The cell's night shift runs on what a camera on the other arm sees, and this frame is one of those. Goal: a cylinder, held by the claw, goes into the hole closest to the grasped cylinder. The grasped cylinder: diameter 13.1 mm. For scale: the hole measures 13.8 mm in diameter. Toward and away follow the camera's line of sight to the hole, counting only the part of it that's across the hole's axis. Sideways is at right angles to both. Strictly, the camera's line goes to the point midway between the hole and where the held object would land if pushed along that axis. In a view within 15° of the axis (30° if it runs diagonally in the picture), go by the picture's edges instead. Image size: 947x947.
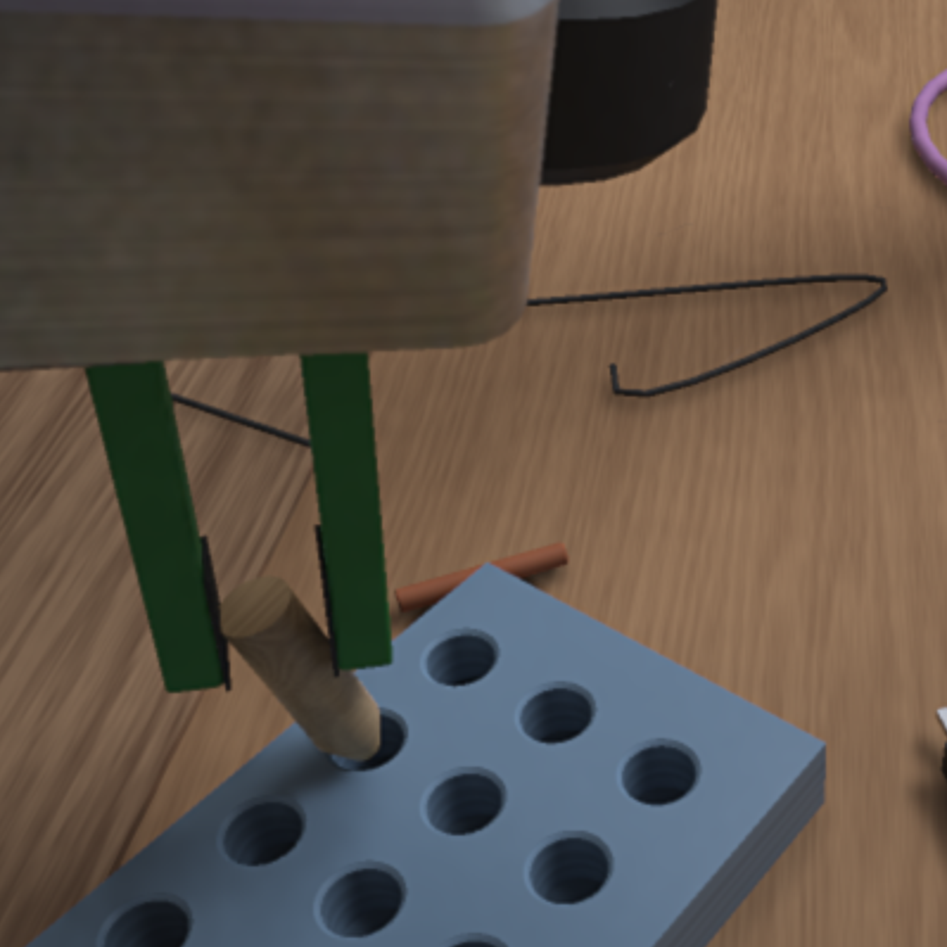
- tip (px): (364, 747)
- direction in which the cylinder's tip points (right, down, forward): [0.21, 0.62, 0.75]
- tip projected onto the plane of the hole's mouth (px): (365, 750)
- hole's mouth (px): (366, 739)
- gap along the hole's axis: 0.8 mm
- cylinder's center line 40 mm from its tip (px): (258, 612)

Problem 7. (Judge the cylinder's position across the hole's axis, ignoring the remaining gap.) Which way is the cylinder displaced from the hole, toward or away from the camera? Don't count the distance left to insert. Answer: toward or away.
toward

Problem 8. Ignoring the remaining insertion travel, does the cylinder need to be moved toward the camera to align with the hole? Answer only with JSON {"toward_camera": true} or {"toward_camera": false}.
{"toward_camera": false}
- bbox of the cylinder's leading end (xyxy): [349, 734, 379, 760]

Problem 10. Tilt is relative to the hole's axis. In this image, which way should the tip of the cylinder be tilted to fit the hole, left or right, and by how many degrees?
Left, 12 degrees
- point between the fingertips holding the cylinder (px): (281, 660)
